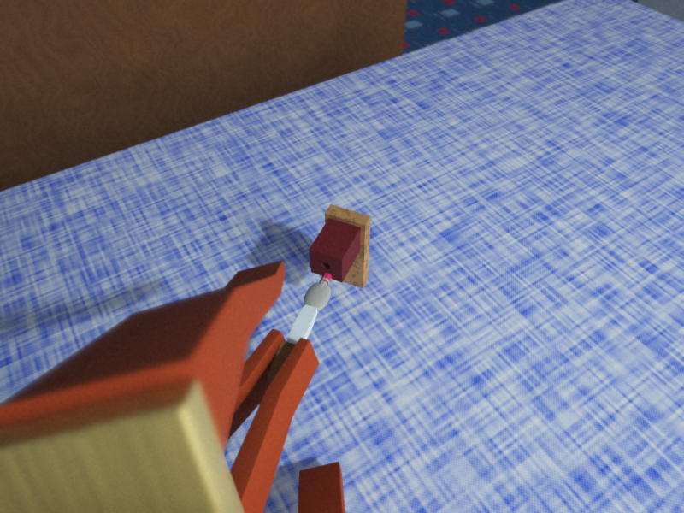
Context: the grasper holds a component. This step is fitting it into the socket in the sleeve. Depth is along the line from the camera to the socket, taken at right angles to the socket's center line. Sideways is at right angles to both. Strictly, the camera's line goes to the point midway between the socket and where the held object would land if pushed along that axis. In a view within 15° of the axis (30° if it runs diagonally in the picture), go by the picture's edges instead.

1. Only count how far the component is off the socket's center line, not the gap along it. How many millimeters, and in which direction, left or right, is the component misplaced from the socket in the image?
2.8 mm, right

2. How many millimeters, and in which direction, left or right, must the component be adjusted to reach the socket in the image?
2.8 mm, left

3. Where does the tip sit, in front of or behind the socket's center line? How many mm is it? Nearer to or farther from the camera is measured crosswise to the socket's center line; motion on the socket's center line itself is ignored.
behind, 1.2 mm

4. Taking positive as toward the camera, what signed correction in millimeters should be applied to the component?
+1.2 mm

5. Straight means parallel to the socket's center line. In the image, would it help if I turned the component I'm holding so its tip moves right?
Yes

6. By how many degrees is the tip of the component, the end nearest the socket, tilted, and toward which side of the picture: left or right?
4° to the left
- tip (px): (327, 275)
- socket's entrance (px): (325, 266)
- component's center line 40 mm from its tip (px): (291, 349)
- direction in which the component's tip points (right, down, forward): [0.34, -0.72, 0.61]
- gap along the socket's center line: 3.0 mm
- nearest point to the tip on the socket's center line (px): (323, 271)
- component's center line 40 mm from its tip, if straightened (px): (285, 347)
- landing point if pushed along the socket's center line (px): (330, 270)
